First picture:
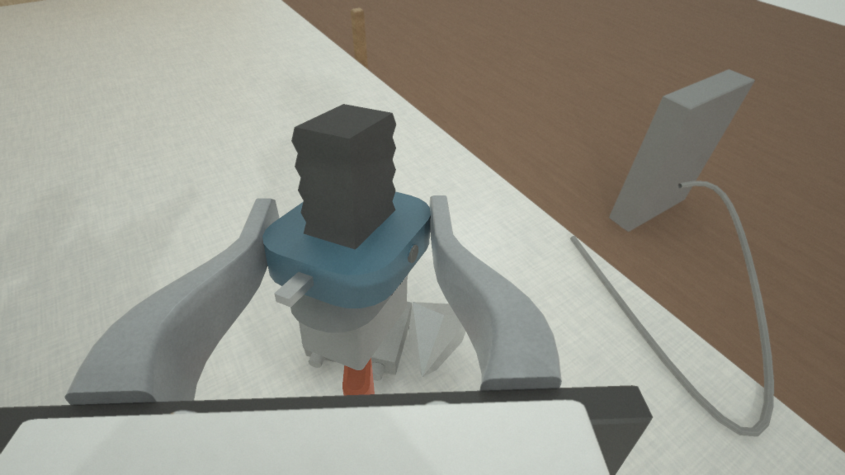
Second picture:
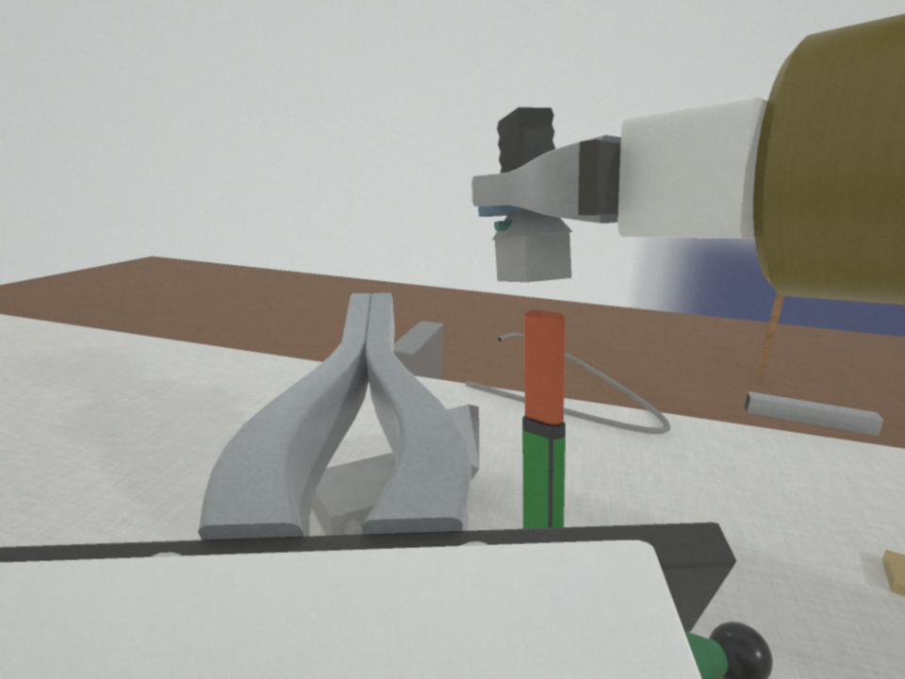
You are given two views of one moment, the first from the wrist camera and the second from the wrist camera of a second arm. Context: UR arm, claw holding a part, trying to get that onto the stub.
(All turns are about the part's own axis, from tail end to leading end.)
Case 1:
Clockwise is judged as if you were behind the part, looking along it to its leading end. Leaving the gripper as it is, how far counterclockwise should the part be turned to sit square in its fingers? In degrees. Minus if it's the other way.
27
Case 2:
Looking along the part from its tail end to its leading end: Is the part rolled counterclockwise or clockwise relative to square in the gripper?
clockwise
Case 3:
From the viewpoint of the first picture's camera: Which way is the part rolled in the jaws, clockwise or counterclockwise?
clockwise
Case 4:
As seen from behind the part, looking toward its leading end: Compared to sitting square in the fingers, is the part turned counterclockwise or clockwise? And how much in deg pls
clockwise, 27°
